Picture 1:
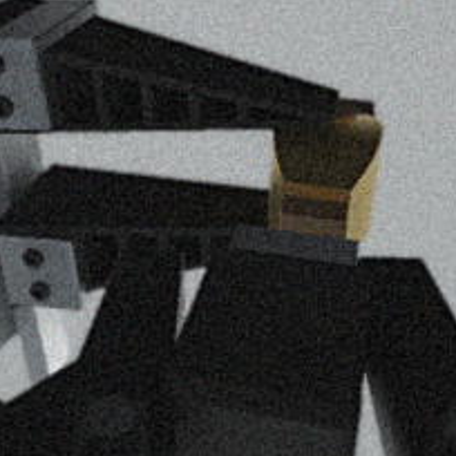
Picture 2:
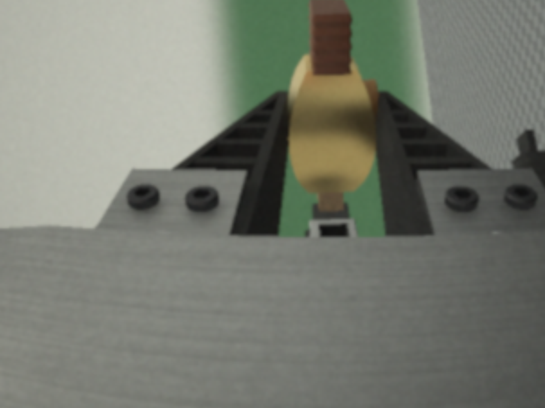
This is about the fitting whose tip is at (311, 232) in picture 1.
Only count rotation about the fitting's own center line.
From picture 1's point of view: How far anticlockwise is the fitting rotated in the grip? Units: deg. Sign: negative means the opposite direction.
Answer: -5
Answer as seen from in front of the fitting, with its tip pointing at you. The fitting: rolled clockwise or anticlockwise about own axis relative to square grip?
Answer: clockwise
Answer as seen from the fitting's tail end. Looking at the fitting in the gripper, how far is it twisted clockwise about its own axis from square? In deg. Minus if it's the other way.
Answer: -5
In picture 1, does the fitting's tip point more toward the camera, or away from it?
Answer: toward
